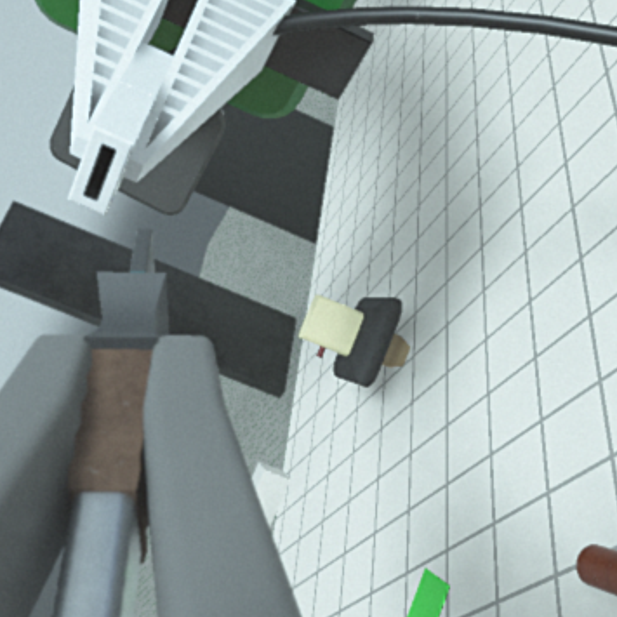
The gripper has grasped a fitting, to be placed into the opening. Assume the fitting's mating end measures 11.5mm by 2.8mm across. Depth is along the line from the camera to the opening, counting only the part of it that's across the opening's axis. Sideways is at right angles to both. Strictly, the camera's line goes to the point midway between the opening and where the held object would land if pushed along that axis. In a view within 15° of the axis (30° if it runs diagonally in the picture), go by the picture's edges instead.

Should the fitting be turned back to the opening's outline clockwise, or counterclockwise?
clockwise
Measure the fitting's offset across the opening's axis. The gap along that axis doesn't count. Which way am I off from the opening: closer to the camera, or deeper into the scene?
Deeper into the scene.
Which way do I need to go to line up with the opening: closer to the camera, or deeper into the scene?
Closer to the camera.
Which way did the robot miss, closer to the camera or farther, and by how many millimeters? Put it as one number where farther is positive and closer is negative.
+6.6 mm
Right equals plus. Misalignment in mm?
13.1 mm
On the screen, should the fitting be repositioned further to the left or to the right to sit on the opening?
It should be repositioned further to the left.
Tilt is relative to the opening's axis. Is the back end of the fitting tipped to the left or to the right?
right
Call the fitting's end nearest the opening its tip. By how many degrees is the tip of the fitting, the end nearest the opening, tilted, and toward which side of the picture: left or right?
7° to the left
